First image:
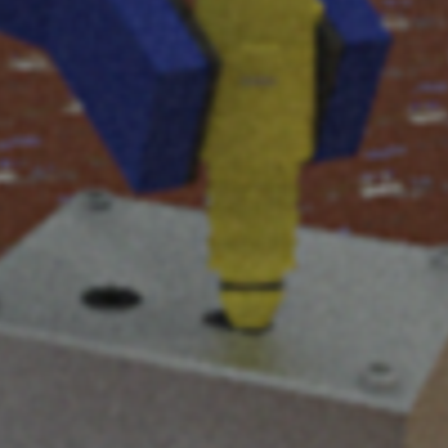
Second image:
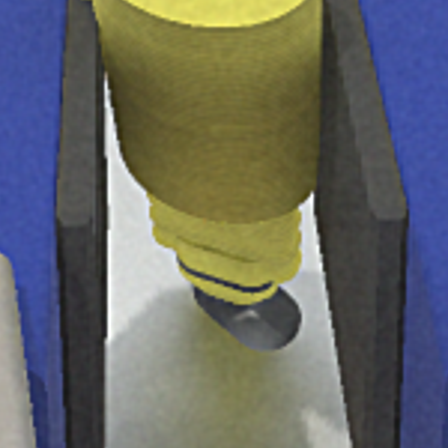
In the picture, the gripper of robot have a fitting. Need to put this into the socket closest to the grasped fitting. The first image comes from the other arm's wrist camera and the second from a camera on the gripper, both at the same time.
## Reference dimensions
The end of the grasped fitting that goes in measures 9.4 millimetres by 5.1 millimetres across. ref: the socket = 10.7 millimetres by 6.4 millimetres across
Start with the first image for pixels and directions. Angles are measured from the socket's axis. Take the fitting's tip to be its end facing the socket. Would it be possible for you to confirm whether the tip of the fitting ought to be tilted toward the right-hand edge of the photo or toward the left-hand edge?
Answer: It ought to be tilted toward the left-hand edge.

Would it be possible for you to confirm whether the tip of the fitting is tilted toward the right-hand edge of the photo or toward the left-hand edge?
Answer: It is tilted toward the right-hand edge.

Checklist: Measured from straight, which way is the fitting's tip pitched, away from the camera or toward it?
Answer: The tip is pitched 5° toward the camera.

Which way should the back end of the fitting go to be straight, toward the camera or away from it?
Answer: Toward the camera, by 5°.

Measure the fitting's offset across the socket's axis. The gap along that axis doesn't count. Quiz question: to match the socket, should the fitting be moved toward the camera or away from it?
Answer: Away from it

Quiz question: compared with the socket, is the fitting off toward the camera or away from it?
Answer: Toward it

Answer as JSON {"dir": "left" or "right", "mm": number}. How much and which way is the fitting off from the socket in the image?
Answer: {"dir": "right", "mm": 2.0}

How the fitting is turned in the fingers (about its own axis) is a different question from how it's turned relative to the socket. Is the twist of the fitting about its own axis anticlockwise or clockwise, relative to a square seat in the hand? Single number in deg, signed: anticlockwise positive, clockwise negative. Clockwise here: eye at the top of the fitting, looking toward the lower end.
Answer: -21

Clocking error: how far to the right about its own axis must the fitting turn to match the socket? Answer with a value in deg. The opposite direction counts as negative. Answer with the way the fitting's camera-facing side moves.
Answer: -23

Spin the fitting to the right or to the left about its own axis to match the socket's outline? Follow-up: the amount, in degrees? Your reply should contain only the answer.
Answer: left, 23°

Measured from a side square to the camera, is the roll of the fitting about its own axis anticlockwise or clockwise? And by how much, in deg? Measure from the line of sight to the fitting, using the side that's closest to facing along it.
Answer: Unclear from this view: probably between 5° clockwise and 28° anticlockwise. I'd look again from closer, or from another side.
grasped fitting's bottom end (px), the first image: (250, 323)
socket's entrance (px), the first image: (237, 321)
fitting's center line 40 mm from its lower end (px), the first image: (254, 53)
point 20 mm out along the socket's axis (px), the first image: (242, 194)
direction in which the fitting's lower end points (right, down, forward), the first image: [0.00, 0.97, 0.24]
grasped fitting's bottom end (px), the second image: (230, 284)
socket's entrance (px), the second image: (246, 302)
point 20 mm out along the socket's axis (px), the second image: (241, 180)
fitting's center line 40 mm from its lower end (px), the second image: (209, 57)
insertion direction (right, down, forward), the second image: [0.08, 0.70, 0.71]
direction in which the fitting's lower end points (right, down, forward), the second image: [0.09, 0.63, 0.77]
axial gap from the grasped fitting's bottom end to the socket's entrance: 0.3 mm
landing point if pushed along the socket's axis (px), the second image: (230, 286)
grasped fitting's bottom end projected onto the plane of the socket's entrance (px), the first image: (250, 324)

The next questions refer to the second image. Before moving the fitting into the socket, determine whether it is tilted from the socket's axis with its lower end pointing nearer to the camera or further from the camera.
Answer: further

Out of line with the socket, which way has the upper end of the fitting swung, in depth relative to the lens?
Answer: Toward the lens
